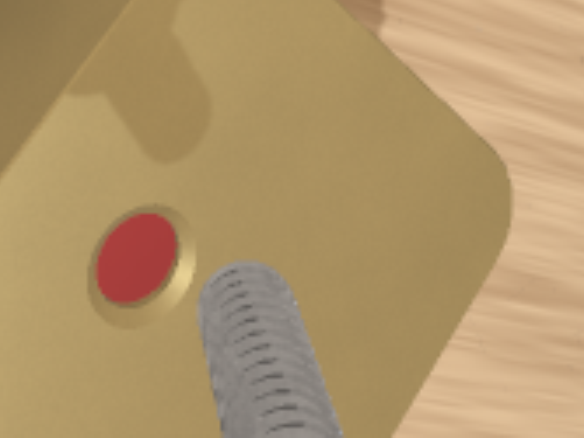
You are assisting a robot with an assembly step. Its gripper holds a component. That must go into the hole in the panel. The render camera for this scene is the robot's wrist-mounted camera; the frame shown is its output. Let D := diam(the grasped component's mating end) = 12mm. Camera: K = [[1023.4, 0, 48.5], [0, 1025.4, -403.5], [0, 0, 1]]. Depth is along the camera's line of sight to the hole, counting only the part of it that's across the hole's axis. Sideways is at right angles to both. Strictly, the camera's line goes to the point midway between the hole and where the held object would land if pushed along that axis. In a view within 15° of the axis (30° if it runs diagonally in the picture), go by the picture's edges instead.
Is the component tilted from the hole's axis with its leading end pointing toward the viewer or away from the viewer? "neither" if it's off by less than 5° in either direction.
away
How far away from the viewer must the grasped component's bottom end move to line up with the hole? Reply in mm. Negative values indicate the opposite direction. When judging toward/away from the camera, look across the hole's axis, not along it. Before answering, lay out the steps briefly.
Leading end at (245, 307), hole at (142, 266)
Gap along the axis ≈ 26.9 mm
Pushed straight in, it lands at (143, 183)
Its miss has a component of 57.6 px toward the viewer
Scale that way ≈ 6.02 px/mm
Offset = 57.6 / 6.02 = 9.6 mm
Answer: 9.6
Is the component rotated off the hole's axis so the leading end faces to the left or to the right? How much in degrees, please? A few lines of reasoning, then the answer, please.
Leading end at (245, 307)
10 mm back along its center line: (263, 371)
If it were straight, that would be at (295, 367)
The difference has a component of 28.3 px to the left
At about 9.82 px/mm, that's 28.3 / 9.82 = 2.9 mm
Its back end leans asin(2.9 / 10) = 17° that way, so its leading end points to the right
Answer: right, 17°
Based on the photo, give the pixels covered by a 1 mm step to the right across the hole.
7.5
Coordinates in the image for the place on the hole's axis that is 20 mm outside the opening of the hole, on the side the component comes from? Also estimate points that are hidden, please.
(215, 365)
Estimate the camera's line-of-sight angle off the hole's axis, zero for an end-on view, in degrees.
42°
